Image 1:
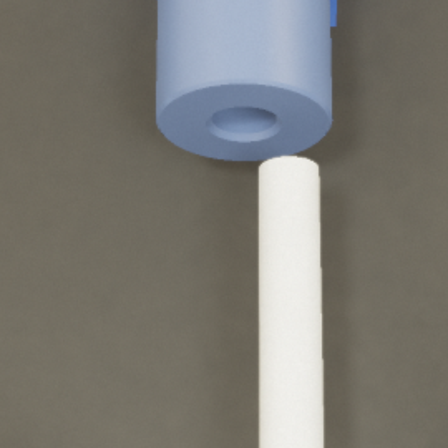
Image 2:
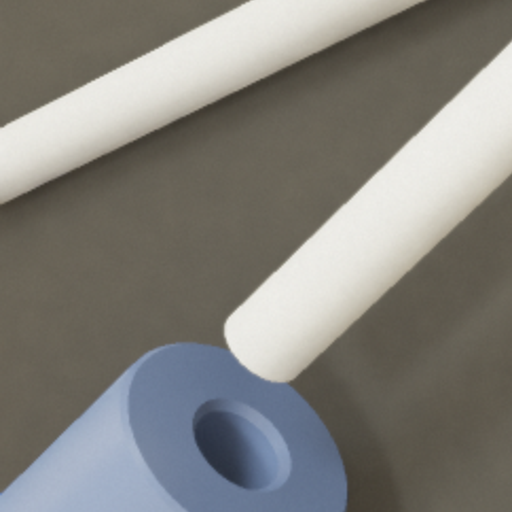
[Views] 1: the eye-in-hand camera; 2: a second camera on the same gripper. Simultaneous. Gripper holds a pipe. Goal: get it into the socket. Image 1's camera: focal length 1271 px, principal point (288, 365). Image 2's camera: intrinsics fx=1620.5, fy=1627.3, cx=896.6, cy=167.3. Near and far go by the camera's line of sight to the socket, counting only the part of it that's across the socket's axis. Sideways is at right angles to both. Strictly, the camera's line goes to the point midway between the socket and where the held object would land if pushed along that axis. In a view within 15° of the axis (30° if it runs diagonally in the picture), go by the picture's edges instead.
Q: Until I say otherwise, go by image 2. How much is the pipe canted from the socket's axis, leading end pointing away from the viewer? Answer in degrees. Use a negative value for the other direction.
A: 0
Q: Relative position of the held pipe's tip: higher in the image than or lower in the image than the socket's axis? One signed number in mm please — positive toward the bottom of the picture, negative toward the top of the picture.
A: -4.5
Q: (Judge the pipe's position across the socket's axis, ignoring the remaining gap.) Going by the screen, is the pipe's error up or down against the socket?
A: The error is up on the screen.
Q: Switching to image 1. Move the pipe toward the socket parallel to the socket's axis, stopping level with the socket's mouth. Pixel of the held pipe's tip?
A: (288, 122)
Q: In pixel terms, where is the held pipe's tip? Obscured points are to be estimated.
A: (288, 169)
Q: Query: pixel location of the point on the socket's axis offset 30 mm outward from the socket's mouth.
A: (244, 368)
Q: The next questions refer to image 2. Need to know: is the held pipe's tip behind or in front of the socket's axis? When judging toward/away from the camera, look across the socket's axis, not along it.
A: Behind
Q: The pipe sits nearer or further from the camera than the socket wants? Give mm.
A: Further, 2.7 mm.
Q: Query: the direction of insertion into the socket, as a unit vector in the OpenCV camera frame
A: [-0.73, 0.63, 0.25]
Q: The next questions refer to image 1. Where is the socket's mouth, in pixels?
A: (244, 124)
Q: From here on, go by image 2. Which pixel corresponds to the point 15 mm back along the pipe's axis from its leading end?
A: (384, 230)
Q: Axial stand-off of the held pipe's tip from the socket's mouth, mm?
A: 6.0 mm
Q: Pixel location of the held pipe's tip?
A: (263, 346)
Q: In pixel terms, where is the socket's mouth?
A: (242, 444)
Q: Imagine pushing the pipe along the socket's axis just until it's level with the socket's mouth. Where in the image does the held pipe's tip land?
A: (216, 391)
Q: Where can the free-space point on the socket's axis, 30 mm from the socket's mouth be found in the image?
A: (492, 210)
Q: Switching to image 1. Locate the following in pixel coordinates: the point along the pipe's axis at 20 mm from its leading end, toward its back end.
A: (290, 333)
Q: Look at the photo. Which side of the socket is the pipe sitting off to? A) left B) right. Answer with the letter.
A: B
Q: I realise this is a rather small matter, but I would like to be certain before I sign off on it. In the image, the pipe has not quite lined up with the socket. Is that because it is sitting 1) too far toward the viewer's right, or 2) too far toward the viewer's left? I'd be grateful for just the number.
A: 1
